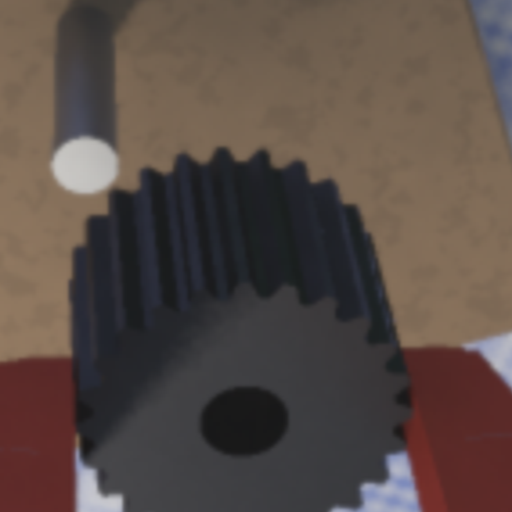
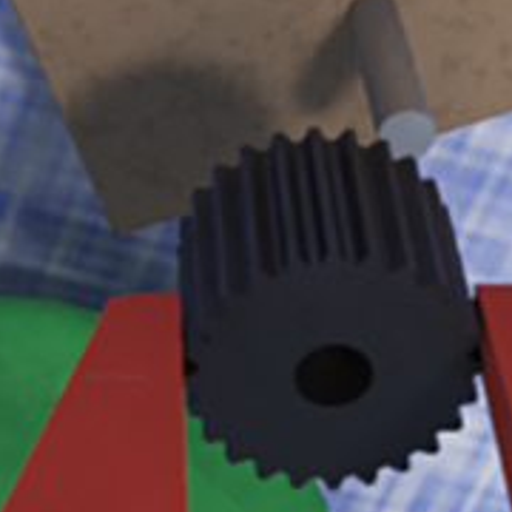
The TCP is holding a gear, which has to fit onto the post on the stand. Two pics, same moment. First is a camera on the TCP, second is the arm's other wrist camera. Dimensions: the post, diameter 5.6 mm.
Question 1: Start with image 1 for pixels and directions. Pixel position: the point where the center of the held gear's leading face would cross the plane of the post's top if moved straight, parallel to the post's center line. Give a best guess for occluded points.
x=211, y=164
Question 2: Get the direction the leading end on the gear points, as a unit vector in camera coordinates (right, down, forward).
[-0.03, -0.50, 0.87]
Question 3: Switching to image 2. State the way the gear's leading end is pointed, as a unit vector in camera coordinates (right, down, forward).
[-0.03, -0.50, 0.87]
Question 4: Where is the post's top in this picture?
x=406, y=136
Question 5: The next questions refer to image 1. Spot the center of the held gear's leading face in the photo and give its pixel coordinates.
x=222, y=277
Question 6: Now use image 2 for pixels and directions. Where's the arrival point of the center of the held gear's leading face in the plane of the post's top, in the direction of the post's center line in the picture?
x=294, y=140
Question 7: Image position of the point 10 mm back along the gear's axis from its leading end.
x=324, y=313
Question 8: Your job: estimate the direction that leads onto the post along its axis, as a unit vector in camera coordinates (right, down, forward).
[-0.06, -0.50, 0.87]
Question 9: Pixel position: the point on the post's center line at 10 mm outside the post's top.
x=423, y=194
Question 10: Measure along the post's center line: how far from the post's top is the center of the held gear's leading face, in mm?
16.9 mm
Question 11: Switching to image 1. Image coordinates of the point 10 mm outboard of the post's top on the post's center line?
x=85, y=230
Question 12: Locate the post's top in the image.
x=85, y=165
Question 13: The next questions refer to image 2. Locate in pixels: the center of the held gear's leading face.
x=314, y=243
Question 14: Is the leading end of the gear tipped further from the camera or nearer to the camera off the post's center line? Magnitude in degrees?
0°
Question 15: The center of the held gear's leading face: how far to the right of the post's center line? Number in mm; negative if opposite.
-10.5
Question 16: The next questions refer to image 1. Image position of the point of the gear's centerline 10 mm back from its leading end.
x=233, y=353
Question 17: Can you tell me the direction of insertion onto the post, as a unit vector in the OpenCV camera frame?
[-0.01, -0.50, 0.87]
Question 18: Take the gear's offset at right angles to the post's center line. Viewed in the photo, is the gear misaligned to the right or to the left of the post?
Right
